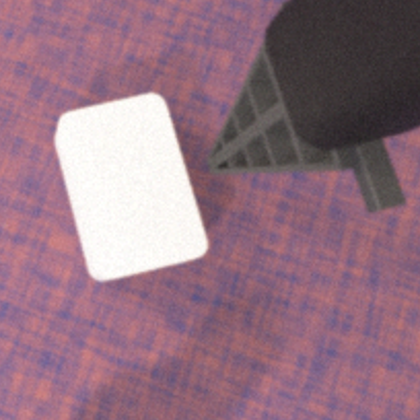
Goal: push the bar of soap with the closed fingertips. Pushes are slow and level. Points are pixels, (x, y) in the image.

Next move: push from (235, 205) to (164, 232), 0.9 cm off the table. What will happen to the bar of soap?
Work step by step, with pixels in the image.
In the image, it goes mostly left.
The center of mass is at (126, 188).
The push's line passes below the center of mass.
Pushing left, below the center of mass, turns it clockwise.
Answer: It slides, and turns clockwise by about 15° (seen from above).
